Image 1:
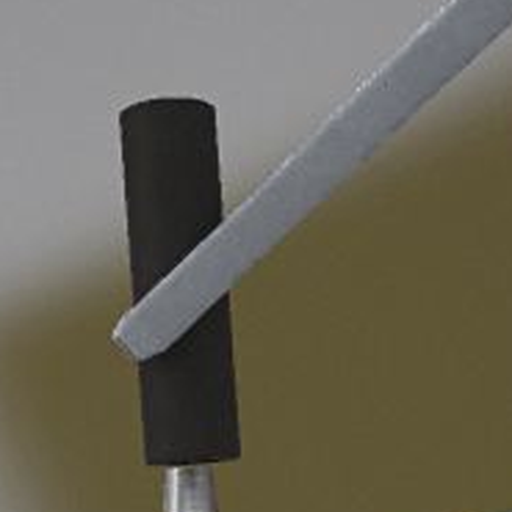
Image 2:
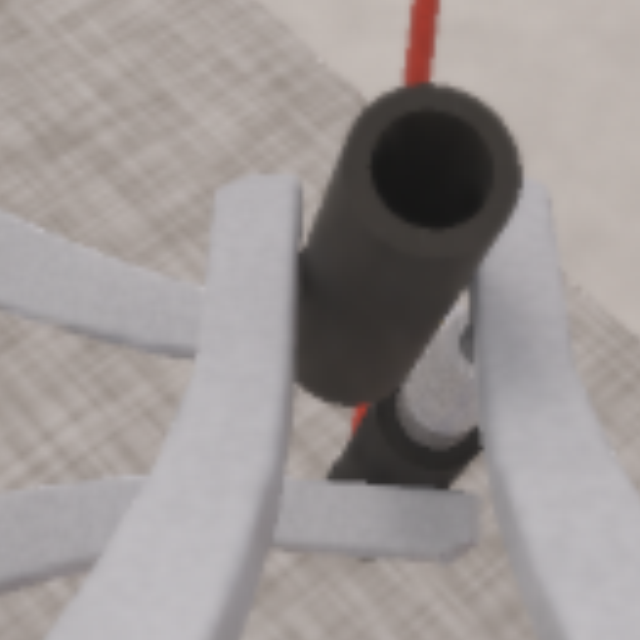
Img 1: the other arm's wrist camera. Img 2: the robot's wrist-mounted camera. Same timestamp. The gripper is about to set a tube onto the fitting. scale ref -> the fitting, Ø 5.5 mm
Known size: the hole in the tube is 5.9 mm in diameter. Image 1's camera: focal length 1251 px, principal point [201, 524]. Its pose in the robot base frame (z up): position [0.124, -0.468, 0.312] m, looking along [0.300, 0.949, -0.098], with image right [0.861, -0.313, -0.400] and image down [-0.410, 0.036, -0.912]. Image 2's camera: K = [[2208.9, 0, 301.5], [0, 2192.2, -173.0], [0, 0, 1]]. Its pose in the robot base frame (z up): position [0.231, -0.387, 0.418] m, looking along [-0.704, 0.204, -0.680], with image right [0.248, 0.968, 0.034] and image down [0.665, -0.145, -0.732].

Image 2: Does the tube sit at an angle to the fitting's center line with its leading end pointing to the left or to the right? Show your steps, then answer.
Leading end at [347, 335]
30 mm back along its center line: [427, 177]
If it were straight, that would be at [409, 194]
The difference has a component of 18.5 px to the right
At about 20.96 px/mm, that's 18.5 / 20.96 = 0.9 mm
Its rear end leans asin(0.9 / 30) = 2° that way, so its leading end points to the left
Answer: Left
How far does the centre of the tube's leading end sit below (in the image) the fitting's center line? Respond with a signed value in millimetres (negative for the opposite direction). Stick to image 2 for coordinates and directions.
-0.3
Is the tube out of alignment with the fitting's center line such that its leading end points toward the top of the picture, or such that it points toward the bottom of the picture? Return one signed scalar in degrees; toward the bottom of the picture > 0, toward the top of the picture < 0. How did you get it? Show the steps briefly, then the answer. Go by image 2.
Leading end at [347, 335]
30 mm back along its center line: [427, 177]
If it were straight, that would be at [409, 194]
The difference has a component of 17.7 px toward the top of the picture
At about 20.37 px/mm, that's 17.7 / 20.37 = 0.9 mm
Its rear end leans asin(0.9 / 30) = 2° that way, so its leading end points toward the bottom of the picture
Answer: +2
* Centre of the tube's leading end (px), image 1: [193, 462]
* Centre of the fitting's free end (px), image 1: [188, 468]
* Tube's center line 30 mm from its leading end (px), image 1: [168, 129]
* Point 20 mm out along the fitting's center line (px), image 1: [179, 259]
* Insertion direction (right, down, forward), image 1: [0.04, 1.00, 0.02]
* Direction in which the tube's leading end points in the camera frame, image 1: [0.07, 1.00, 0.00]
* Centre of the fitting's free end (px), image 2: [481, 344]
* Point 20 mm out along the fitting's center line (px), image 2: [540, 260]
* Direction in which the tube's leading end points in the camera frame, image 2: [-0.11, 0.46, 0.88]
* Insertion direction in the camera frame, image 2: [-0.08, 0.43, 0.90]
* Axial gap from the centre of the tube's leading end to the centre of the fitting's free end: 0.3 mm
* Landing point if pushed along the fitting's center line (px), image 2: [347, 336]
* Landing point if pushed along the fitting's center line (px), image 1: [193, 466]
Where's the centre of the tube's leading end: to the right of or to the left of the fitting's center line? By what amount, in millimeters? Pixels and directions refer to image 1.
Right, 0.4 mm
